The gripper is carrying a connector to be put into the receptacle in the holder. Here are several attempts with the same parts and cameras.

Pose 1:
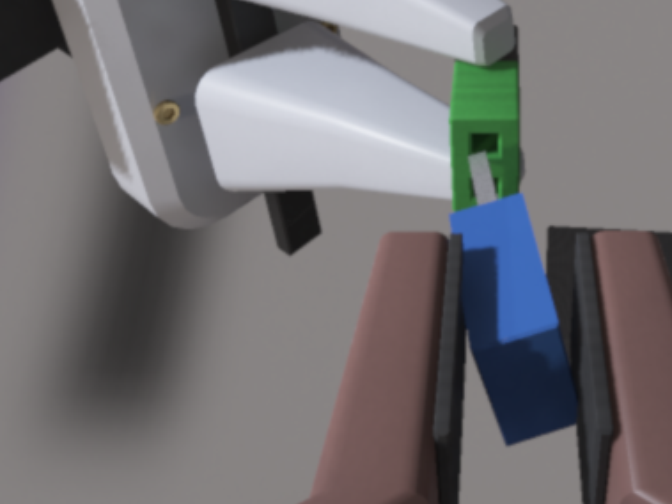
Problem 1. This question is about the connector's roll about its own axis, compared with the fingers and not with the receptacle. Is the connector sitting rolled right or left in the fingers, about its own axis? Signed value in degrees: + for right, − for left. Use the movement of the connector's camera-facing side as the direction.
-12

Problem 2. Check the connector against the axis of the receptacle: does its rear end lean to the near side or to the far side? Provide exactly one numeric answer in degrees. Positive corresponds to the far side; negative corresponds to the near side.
-1

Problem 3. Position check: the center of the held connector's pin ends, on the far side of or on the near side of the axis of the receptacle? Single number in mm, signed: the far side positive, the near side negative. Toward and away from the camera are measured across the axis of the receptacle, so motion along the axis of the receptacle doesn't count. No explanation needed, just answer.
0.6

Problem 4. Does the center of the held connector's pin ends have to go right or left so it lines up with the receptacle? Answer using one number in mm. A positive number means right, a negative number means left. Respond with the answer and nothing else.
0.0

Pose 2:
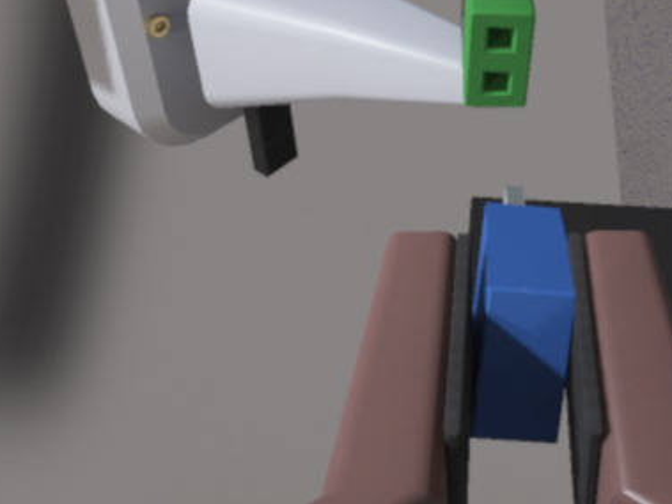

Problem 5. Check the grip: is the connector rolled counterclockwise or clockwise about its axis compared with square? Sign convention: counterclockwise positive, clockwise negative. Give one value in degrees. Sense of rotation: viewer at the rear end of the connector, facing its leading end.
-6

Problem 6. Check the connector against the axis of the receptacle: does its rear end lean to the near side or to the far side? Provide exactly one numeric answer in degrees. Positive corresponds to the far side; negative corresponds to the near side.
-20

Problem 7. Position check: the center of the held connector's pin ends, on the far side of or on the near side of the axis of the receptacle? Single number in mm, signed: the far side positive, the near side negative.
14.6

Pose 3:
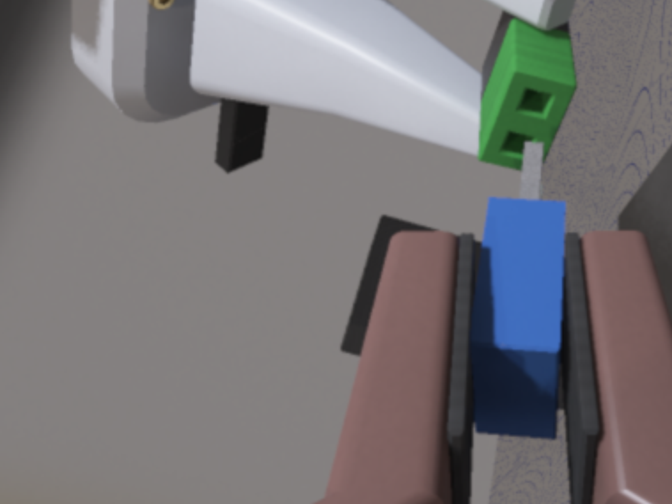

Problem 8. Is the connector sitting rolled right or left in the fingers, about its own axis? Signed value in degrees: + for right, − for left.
-1

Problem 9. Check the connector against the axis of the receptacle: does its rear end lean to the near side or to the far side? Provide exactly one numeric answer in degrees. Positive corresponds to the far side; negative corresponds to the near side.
5

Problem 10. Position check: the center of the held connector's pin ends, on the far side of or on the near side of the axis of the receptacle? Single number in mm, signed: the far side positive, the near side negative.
1.7

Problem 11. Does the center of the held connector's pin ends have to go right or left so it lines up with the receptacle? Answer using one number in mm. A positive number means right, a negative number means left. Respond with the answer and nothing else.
-0.8

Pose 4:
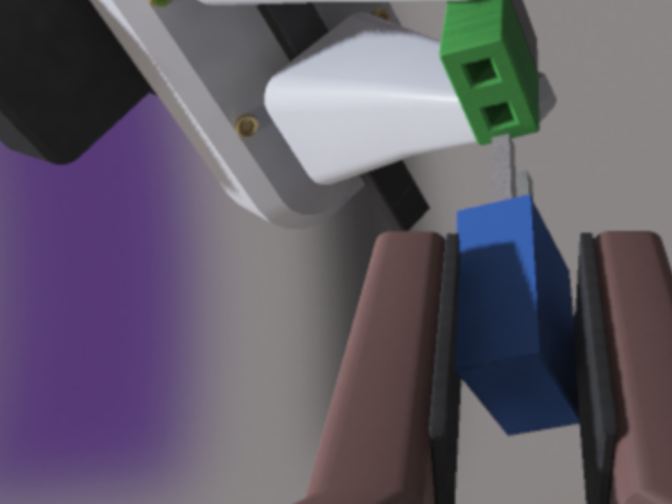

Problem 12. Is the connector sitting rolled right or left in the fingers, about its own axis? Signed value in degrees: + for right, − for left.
-19

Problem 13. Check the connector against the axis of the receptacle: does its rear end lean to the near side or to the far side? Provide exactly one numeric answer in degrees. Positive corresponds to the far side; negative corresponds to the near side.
9

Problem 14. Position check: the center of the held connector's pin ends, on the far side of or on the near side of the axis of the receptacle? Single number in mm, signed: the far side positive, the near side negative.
4.3

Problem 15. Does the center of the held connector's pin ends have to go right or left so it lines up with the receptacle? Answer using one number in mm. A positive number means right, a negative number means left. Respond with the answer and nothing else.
-3.3

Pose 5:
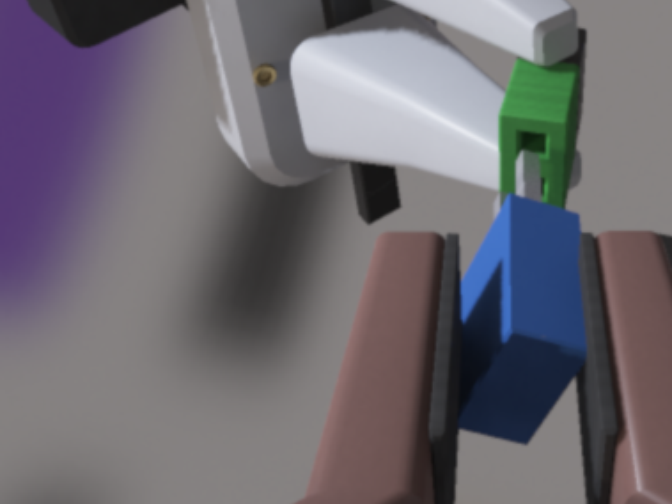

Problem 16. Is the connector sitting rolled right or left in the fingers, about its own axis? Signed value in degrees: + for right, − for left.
22

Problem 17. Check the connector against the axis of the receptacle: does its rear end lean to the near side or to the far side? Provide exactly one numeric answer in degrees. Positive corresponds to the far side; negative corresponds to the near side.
-2

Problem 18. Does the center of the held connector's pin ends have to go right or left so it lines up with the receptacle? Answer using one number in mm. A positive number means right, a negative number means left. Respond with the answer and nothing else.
1.7

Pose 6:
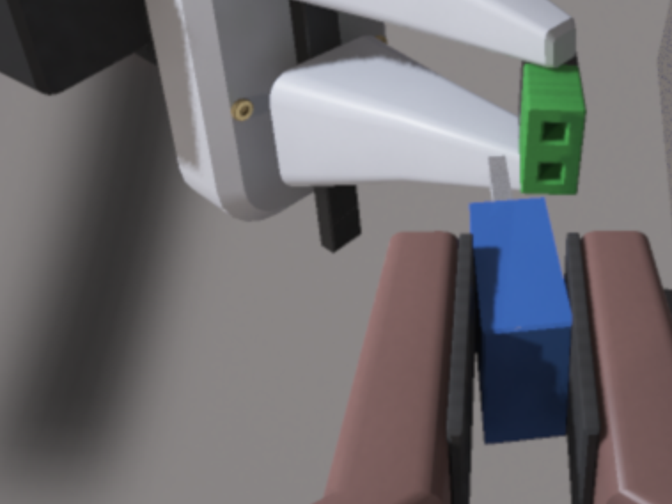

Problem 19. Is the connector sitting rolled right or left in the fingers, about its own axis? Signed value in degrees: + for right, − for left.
0

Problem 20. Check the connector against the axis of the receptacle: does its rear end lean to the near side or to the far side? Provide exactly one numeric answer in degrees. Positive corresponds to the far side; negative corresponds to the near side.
1

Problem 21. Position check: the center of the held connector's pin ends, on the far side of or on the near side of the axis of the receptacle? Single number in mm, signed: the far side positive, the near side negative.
-8.9

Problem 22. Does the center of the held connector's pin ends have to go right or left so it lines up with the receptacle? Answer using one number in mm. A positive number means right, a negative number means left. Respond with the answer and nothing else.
8.6
